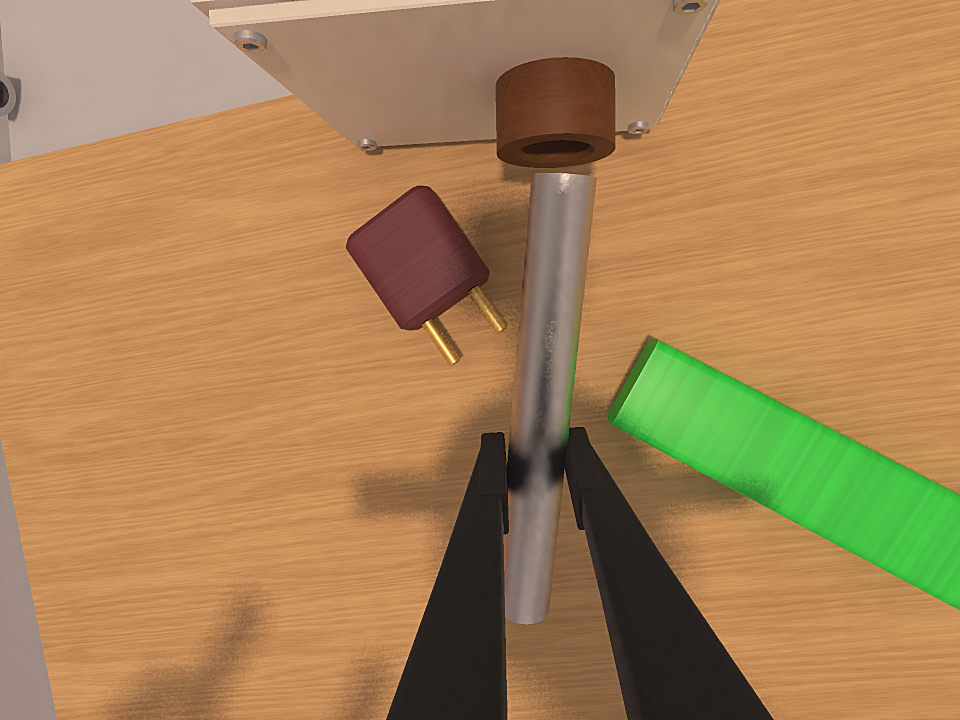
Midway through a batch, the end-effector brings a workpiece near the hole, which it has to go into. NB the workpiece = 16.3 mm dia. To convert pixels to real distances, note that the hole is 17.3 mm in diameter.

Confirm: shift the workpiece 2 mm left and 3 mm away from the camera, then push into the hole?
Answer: Not yet. Swing the workpiece's back end 6.3° right and 8.7° toward the camera, pivoting on its tip. Then make that move, and push it straight in.
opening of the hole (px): [555, 152]
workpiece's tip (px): [564, 176]
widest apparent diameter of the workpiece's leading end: 65 px
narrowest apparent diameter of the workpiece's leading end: 6 px
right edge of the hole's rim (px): [589, 150]
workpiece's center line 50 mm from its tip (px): [545, 368]
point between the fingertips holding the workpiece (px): [534, 448]
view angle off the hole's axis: 74.2°
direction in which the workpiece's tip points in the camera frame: [0.07, -0.97, -0.23]
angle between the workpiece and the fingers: 83.9°
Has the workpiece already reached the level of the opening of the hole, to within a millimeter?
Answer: no
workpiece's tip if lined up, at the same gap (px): [555, 180]
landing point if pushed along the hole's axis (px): [563, 148]
